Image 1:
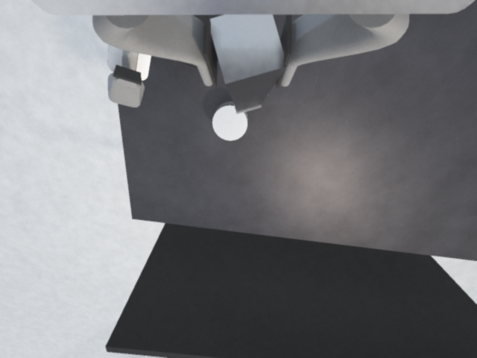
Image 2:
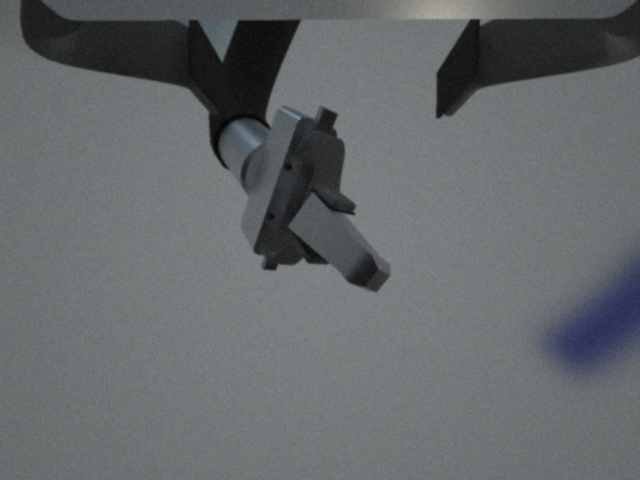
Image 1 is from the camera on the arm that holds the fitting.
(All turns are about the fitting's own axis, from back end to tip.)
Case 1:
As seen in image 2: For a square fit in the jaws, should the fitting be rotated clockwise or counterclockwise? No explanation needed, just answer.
Counterclockwise

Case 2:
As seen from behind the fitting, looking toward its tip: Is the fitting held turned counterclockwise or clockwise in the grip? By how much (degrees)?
Counterclockwise, 17 deg

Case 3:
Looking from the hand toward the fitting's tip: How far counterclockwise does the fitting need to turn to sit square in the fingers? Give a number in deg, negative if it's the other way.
-17
